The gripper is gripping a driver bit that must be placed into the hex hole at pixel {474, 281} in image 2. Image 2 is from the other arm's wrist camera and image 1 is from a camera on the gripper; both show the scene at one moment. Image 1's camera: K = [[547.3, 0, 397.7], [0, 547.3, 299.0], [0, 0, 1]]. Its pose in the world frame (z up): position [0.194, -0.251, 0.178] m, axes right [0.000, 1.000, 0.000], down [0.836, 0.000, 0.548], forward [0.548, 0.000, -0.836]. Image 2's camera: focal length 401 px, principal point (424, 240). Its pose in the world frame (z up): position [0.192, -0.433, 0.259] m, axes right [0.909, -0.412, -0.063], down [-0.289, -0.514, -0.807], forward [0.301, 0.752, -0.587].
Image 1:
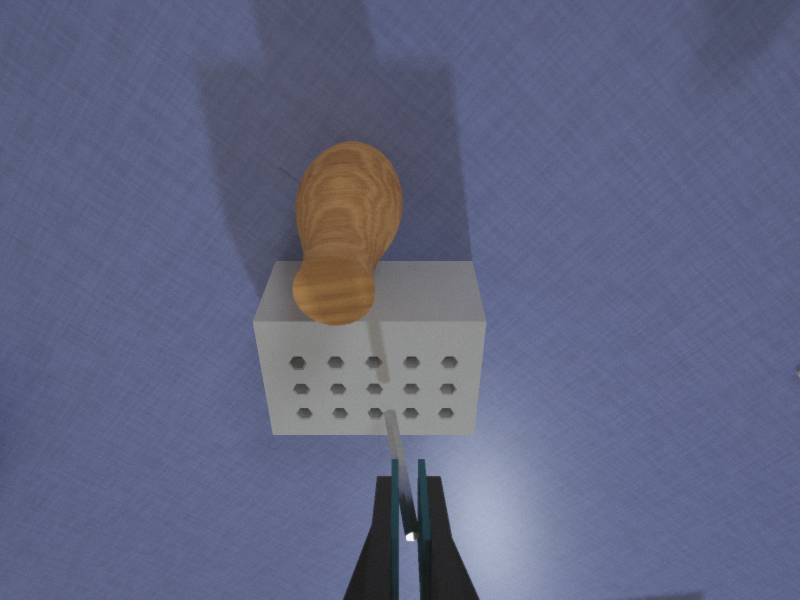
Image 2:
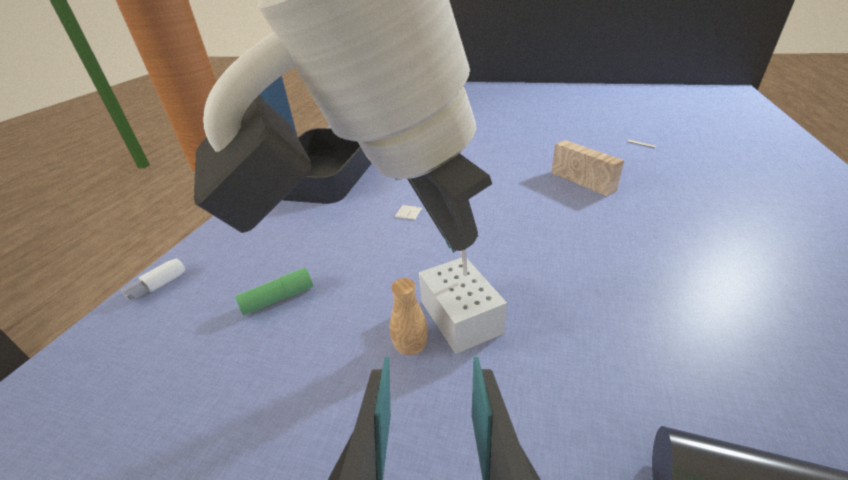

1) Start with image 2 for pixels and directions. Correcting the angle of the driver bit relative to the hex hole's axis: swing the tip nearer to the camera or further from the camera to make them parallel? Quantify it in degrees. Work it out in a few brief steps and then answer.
Tip at (465, 275)
10 mm back along its center line: (464, 262)
If it were straight, that would be at (465, 263)
The difference has a component of 1.4 px further from the camera
At about 0.96 px/mm, that's 1.4 / 0.96 = 1.5 mm
Its rear end leans asin(1.5 / 10) = 9° that way, so its tip points nearer to the camera
So: Further, 9°

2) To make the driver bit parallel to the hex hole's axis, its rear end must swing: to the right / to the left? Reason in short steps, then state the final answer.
Tip at (465, 275)
10 mm back along its center line: (464, 262)
If it were straight, that would be at (465, 263)
The difference has a component of 0.8 px to the left
At about 1.51 px/mm, that's 0.8 / 1.51 = 0.5 mm
Its rear end leans asin(0.5 / 10) = 3° that way, so its tip points to the right
So: Right

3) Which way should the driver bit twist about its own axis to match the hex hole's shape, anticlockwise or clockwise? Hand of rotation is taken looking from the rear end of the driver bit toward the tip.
Anticlockwise

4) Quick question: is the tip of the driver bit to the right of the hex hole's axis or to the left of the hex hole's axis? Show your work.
Tip at (465, 275), hex hole at (474, 281)
Gap along the axis ≈ 4.3 mm
Pushed straight in, it lands at (465, 279)
Its miss has a component of 8.8 px to the left
Scale that way ≈ 1.48 px/mm
Offset = 8.8 / 1.48 = 5.9 mm
So: Left

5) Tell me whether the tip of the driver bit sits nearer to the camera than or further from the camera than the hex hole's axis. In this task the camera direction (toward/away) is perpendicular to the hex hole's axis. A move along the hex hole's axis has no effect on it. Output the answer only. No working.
Further
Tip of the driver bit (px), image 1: (389, 413)
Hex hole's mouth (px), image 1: (375, 414)
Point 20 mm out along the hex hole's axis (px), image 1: (372, 476)
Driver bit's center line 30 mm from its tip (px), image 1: (409, 520)
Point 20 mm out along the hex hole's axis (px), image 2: (474, 258)
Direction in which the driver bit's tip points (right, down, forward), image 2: [0.10, 0.88, 0.46]
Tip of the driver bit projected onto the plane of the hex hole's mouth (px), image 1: (390, 401)
